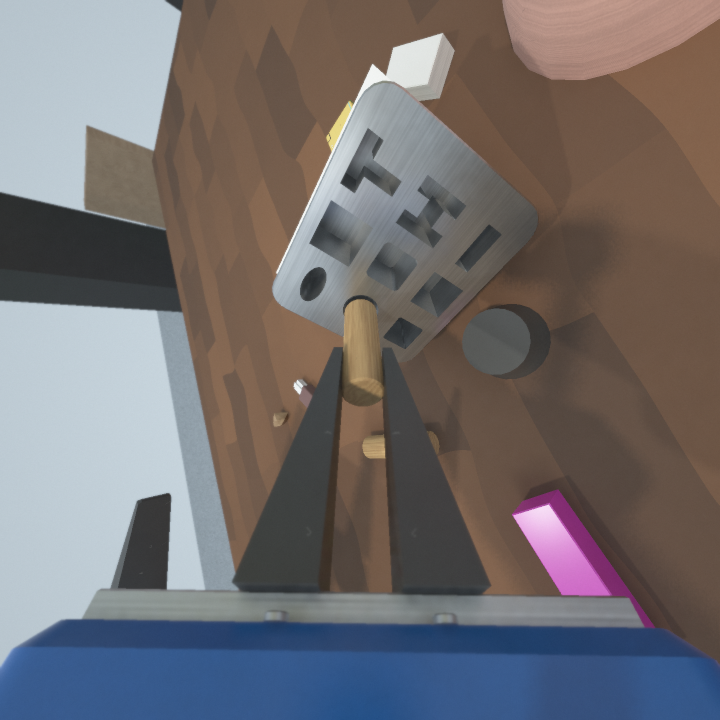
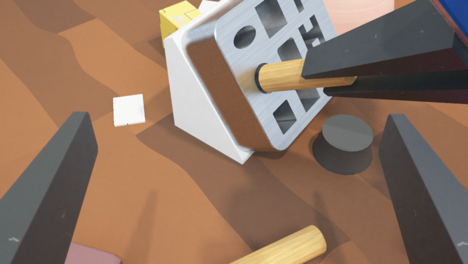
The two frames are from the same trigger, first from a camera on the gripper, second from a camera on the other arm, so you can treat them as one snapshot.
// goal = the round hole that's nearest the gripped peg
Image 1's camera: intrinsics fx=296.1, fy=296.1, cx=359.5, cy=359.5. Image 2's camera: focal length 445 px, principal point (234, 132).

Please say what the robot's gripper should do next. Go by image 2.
It's lined up and straight, so slide it straight in.
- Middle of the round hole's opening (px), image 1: (360, 310)
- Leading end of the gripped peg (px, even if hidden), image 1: (360, 312)
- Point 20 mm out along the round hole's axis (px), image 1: (360, 330)
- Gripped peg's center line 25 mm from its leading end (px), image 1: (361, 339)
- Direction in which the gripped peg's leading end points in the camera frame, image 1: [-0.02, -0.67, 0.74]
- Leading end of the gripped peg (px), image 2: (267, 78)
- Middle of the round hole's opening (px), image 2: (265, 78)
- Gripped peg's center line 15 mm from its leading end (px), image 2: (284, 76)
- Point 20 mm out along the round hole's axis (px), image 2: (288, 74)
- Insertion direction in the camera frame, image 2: [-0.66, 0.03, 0.75]
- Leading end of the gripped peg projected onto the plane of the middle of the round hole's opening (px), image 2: (265, 78)
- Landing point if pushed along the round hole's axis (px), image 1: (360, 310)
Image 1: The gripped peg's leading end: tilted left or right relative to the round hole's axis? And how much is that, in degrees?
2 degrees left
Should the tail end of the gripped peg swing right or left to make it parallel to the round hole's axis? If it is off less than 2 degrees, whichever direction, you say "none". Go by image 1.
none
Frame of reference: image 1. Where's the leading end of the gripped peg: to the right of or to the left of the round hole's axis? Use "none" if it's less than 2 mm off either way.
none
